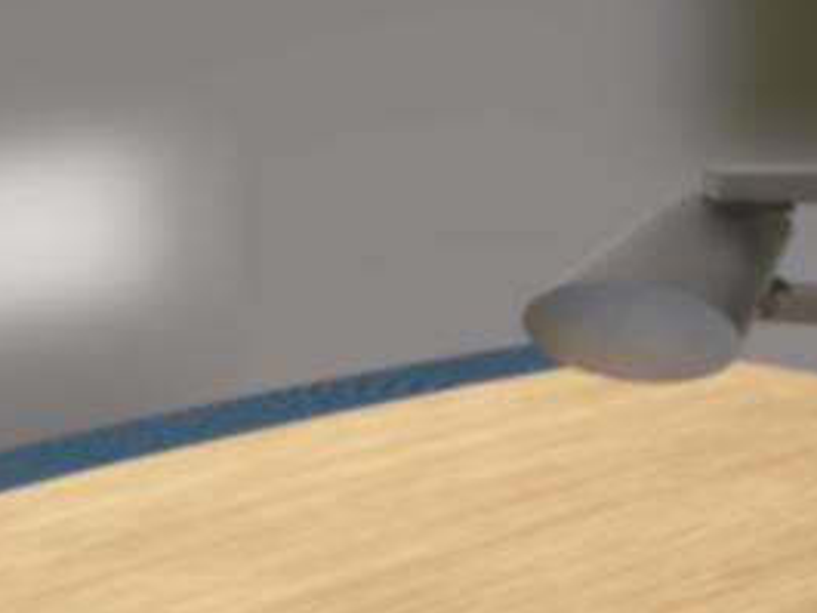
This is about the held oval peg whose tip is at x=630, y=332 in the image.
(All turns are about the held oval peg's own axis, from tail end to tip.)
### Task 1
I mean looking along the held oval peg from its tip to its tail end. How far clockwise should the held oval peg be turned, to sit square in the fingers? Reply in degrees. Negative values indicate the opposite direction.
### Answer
-2
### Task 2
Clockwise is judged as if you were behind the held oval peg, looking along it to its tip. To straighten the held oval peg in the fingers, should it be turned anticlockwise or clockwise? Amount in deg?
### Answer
clockwise, 2°
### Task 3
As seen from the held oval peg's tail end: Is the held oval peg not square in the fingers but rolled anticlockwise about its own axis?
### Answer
yes
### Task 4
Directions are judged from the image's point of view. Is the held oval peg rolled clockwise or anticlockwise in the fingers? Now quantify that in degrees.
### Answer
clockwise, 2°
